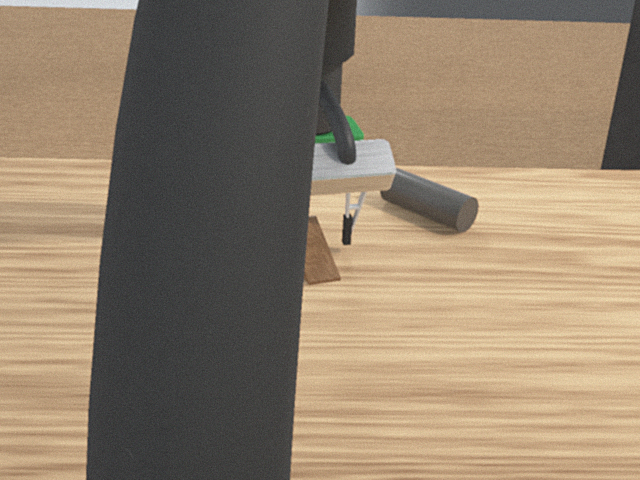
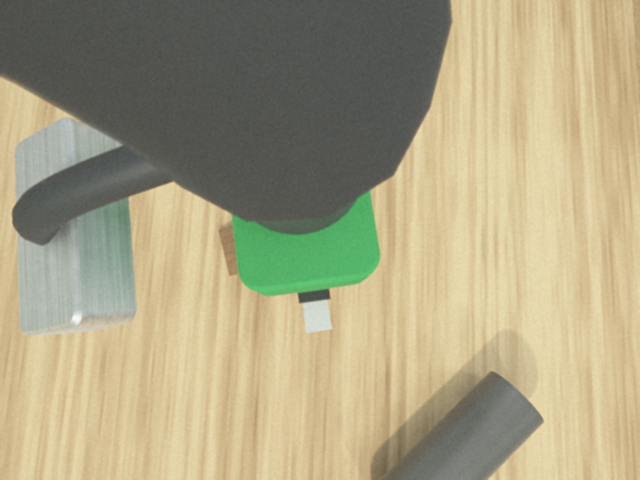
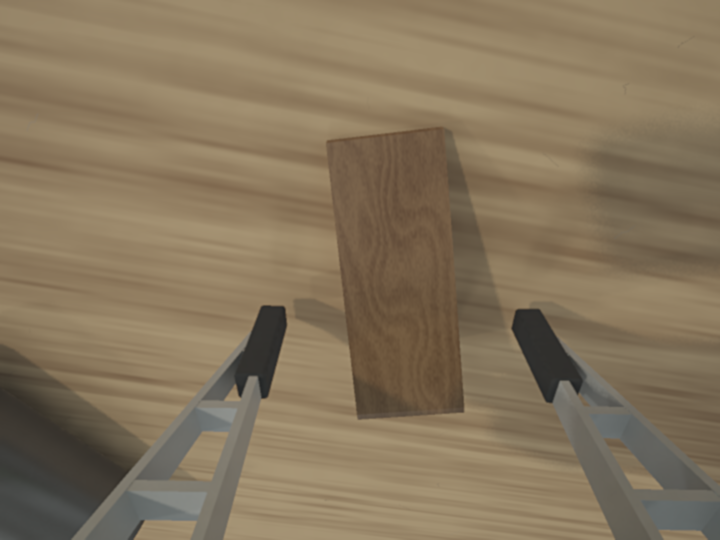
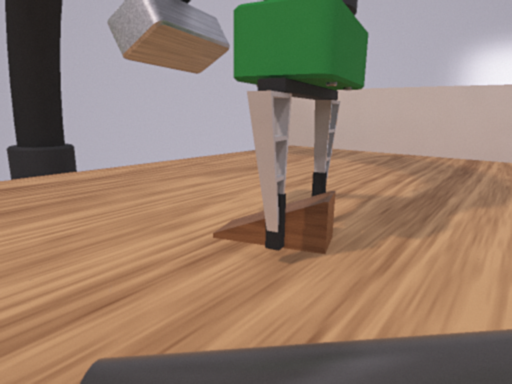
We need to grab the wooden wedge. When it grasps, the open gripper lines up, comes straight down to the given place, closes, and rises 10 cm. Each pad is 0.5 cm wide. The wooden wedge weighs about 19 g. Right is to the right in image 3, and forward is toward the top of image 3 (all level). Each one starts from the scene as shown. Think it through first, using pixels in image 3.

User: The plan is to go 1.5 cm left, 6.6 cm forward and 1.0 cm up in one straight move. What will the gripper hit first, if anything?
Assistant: Path of the gripper's tip: [399, 317] to [341, 67]
Height above the table: 0.9 cm to 1.8 cm
Nothing is in the way.
Answer: Nothing

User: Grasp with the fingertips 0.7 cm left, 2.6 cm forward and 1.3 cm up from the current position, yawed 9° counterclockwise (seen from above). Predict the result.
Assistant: Open fingertips: [240, 276] and [521, 240]
Their height above the table: 2.2 cm
Way in: clear.
Between the pads: nothing. They close 0.9 cm short of it.
Answer: The fingers miss it, and close on air.

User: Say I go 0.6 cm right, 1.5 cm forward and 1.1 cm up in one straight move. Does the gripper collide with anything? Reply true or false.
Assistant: Path of the gripper's tip: [399, 317] to [428, 298]
Height above the table: 0.9 cm to 2.0 cm
Nothing is in the way.
Answer: false

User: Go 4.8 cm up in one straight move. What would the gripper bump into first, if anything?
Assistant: Path of the gripper's tip: [399, 317] to [415, 472]
Height above the table: 0.9 cm to 5.7 cm
Nothing is in the way.
Answer: Nothing

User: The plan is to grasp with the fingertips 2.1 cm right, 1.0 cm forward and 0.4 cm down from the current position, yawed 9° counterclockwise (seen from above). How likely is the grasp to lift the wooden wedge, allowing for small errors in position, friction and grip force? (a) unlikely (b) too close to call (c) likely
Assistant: Open fingertips: [361, 295] and [593, 267]
Their height above the table: 0.5 cm
Way in: a finger hits the wooden wedge at [348, 344].
Answer: a
